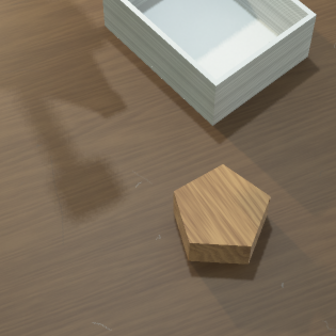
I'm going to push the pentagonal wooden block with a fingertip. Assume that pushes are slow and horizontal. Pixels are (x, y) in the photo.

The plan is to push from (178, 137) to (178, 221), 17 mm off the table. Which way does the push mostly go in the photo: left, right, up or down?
down

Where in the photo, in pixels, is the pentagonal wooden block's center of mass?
(220, 217)

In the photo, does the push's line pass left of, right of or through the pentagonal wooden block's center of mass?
Left of it

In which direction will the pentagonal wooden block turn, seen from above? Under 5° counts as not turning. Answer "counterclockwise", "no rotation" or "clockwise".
counterclockwise
